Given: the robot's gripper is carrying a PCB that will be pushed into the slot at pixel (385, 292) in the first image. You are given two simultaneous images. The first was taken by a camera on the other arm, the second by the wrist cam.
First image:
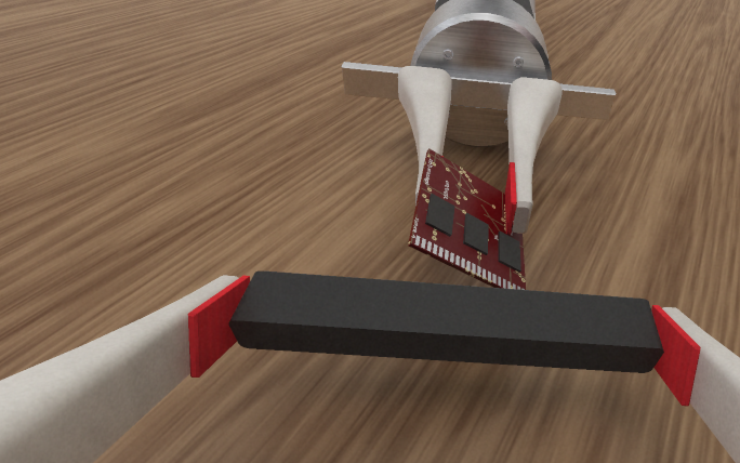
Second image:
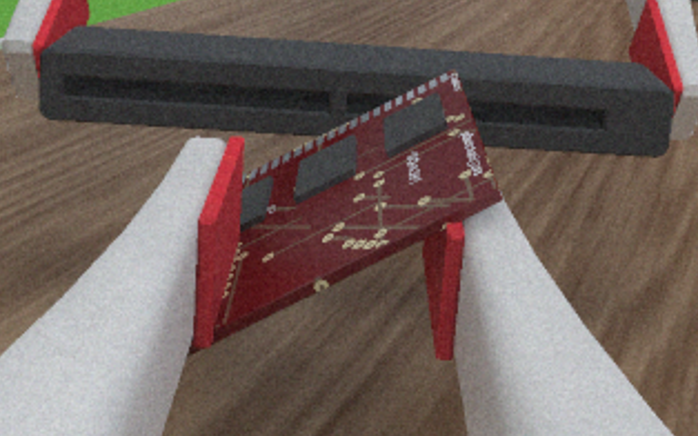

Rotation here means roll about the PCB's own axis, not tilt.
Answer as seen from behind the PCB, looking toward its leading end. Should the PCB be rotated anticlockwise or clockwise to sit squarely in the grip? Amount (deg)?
31.5 deg clockwise

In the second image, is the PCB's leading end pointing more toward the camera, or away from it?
Away
